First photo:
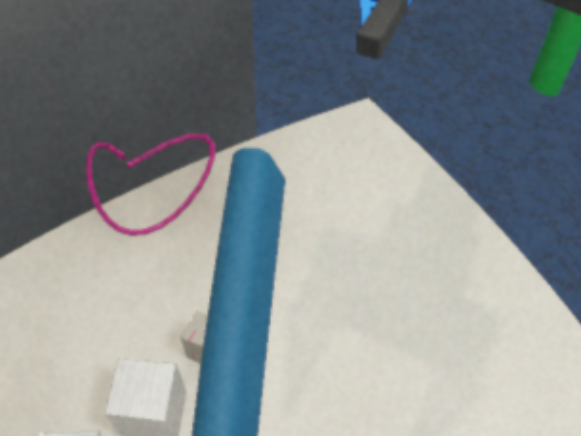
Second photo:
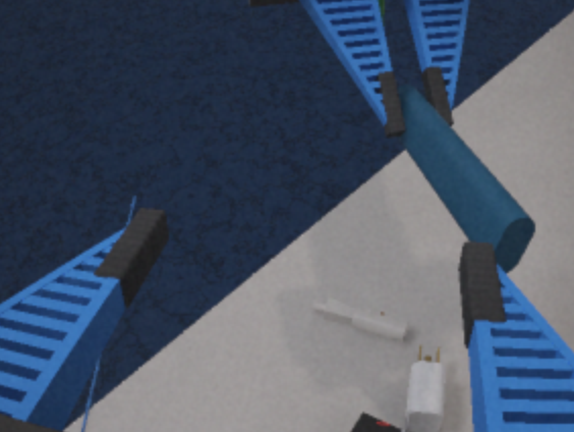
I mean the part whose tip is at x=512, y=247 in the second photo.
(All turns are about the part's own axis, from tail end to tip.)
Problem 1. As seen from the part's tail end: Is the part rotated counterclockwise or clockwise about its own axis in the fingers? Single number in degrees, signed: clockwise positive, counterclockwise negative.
-21
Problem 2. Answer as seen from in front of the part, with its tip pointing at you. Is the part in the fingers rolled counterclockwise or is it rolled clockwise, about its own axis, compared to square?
clockwise
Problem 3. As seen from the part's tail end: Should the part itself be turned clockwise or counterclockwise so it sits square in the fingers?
clockwise
